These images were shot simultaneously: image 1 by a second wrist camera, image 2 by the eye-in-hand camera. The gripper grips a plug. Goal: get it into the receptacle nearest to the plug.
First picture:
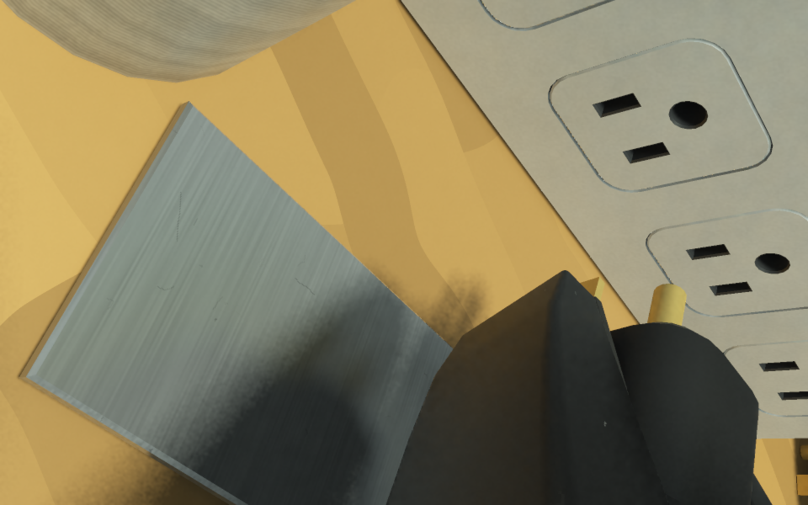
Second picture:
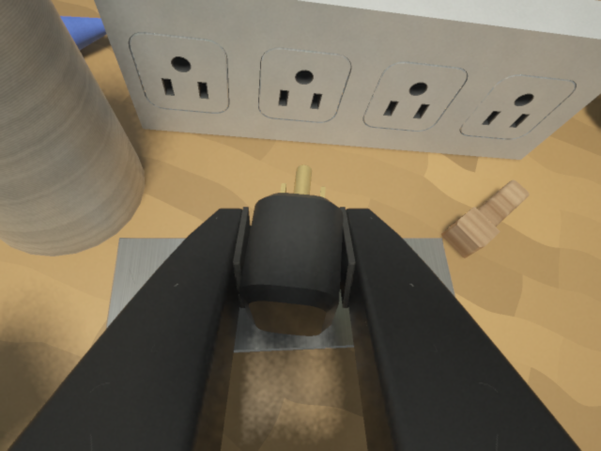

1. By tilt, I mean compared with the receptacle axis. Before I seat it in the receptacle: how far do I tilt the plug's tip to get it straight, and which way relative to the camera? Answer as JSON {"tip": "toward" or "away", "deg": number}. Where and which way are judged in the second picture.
{"tip": "toward", "deg": 5}
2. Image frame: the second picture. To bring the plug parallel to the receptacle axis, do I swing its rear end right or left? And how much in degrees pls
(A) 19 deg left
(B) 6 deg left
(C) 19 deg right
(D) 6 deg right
D
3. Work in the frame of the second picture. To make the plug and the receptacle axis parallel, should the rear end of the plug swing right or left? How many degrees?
6 deg right
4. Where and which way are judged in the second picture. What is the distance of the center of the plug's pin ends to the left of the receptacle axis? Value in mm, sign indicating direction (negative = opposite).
0
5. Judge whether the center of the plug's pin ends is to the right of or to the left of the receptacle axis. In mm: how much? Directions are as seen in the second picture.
0 mm
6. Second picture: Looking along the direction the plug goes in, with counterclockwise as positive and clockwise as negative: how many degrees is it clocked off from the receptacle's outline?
7°
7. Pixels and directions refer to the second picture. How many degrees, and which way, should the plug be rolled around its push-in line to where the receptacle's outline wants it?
7° clockwise.
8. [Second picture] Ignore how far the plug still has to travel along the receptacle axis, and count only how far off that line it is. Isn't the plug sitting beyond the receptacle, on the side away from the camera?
No
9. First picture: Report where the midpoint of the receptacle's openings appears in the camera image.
(657, 123)
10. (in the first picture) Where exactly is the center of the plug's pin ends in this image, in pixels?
(636, 302)
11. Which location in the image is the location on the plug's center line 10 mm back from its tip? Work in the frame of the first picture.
(624, 351)
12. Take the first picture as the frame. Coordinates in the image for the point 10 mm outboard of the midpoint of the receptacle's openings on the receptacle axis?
(648, 161)
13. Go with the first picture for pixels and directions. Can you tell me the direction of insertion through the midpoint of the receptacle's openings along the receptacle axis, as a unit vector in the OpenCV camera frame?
[0.32, -0.76, 0.56]
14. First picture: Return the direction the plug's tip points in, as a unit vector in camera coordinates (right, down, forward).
[0.33, -0.68, 0.66]
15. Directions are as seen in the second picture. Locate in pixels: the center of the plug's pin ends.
(303, 180)
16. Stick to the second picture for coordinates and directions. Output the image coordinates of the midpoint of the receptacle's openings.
(301, 89)
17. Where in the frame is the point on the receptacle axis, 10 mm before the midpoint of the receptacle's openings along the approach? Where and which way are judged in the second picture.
(302, 110)
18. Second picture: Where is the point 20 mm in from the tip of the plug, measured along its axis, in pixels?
(297, 236)
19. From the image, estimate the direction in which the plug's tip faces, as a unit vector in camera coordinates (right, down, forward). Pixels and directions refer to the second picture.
[0.11, -0.87, 0.47]
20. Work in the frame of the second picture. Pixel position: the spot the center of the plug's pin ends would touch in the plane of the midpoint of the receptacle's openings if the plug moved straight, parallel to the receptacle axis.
(302, 81)
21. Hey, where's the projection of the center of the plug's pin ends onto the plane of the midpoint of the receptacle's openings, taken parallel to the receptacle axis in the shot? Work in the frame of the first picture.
(676, 116)
